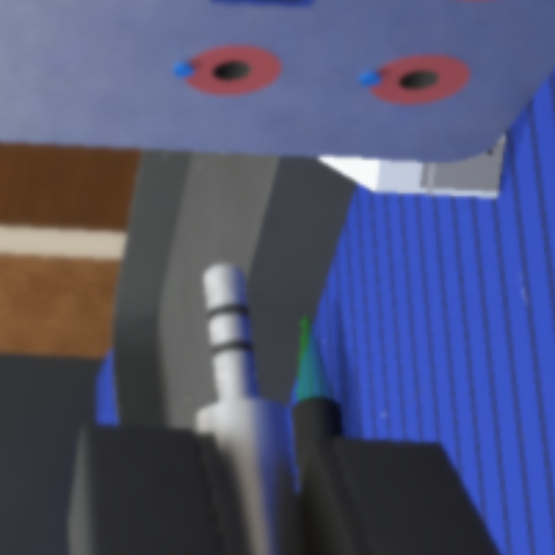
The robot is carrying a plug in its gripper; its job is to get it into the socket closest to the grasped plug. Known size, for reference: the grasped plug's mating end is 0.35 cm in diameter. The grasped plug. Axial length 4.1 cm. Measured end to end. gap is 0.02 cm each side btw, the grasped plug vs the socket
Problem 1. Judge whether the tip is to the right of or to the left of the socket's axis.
Left
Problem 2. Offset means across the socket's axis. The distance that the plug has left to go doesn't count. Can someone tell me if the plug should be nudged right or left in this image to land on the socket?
It should be nudged right.
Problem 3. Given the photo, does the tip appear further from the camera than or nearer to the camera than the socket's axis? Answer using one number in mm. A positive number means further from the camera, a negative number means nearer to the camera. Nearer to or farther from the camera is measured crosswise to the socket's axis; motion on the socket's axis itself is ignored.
-2
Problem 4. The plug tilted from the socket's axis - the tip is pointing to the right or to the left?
Left
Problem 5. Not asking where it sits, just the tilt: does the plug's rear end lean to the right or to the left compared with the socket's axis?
Right
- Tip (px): (222, 268)
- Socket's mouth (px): (232, 70)
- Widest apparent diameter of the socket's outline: 40 px
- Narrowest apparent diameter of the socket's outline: 20 px
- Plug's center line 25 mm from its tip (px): (255, 536)
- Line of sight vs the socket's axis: 59 degrees
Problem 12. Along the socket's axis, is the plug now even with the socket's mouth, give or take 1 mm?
No
